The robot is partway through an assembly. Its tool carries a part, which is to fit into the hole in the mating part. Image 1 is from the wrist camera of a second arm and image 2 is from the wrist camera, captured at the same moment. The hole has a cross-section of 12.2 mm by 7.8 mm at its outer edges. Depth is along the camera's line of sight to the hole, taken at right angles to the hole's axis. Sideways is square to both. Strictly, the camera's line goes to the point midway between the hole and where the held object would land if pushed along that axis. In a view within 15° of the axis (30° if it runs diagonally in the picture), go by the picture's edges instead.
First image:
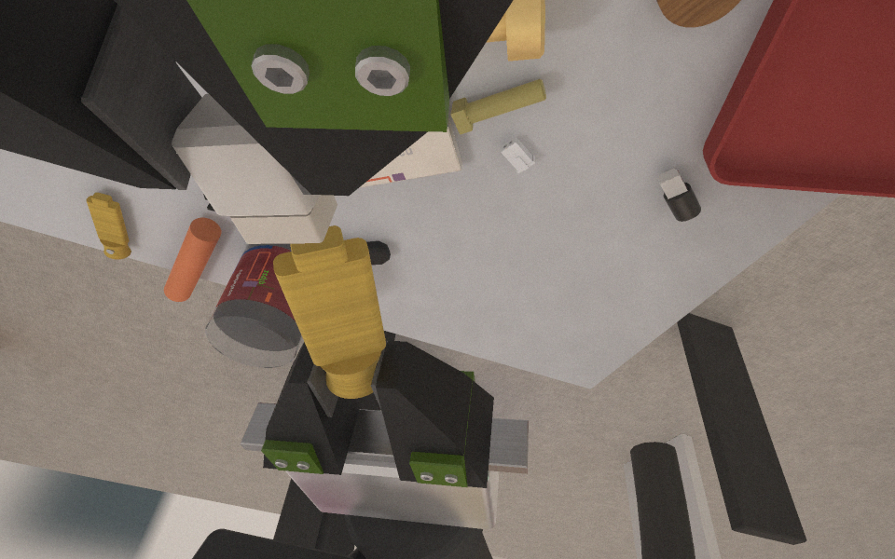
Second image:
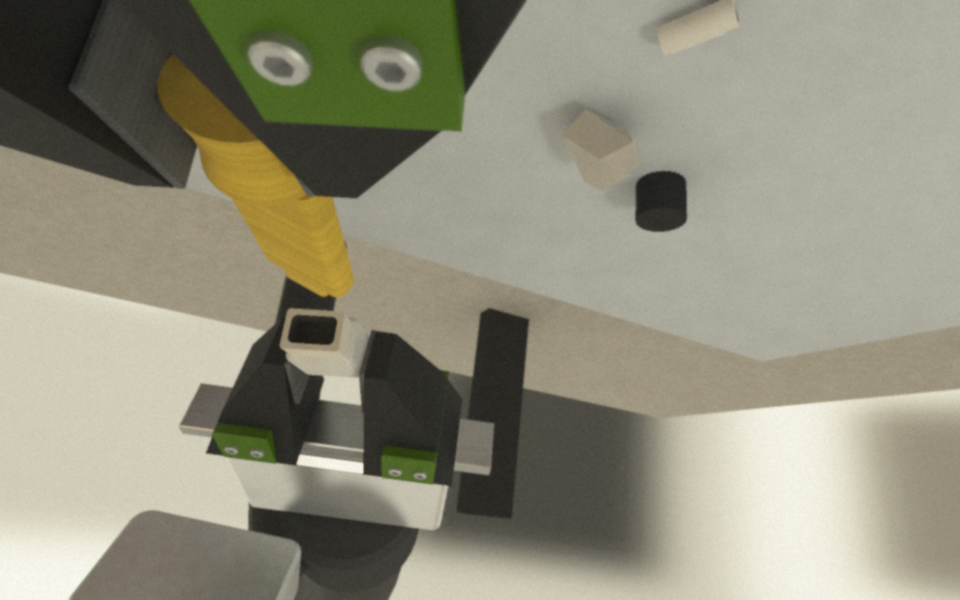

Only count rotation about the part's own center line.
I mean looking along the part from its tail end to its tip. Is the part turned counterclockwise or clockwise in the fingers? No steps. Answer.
Clockwise
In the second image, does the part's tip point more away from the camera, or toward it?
Away
